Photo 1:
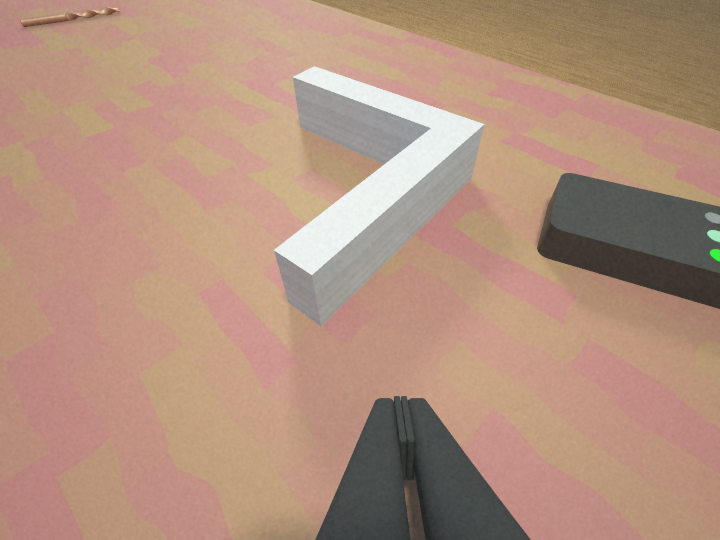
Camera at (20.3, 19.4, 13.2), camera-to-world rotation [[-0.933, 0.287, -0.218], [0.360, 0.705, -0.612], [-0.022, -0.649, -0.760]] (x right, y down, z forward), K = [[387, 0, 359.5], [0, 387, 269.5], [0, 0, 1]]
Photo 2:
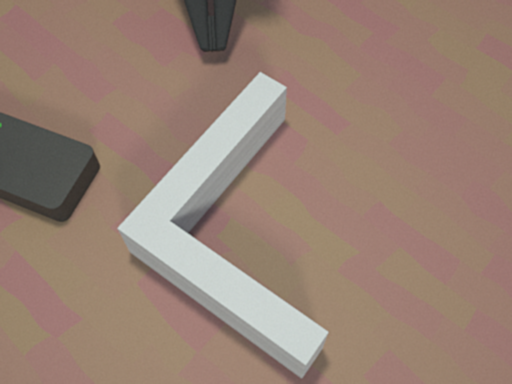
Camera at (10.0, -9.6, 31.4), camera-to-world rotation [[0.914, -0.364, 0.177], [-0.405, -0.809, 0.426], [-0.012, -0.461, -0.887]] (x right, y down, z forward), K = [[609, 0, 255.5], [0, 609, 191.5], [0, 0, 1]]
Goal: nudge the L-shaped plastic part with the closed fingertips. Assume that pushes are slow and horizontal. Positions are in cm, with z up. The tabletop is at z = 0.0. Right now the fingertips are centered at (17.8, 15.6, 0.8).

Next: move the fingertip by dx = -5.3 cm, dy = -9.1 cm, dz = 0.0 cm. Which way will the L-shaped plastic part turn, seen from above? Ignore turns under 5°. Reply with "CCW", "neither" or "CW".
neither

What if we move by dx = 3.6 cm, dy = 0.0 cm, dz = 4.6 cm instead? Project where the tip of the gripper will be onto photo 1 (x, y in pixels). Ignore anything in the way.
(254, 396)
